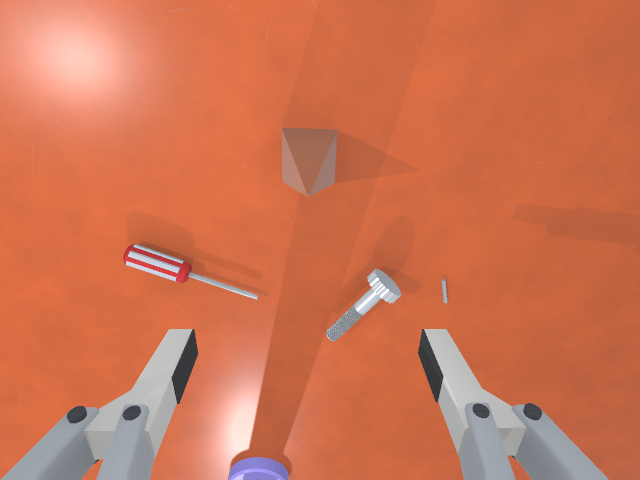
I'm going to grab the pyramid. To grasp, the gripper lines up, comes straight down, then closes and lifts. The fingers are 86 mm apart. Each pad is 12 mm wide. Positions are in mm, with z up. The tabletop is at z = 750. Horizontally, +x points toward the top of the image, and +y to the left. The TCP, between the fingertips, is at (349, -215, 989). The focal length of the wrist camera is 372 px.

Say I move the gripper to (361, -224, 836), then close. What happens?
It's held firmly, and lifts cleanly.

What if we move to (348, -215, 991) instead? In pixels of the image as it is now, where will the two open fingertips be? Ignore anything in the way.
(195, 346) and (420, 346)

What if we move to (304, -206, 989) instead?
(189, 422) and (386, 420)

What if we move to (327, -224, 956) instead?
(238, 329) and (413, 328)

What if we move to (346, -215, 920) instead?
(231, 259) and (386, 260)

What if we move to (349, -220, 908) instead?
(242, 244) and (390, 245)

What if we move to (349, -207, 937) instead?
(208, 271) and (377, 272)

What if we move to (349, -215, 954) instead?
(217, 289) and (400, 290)
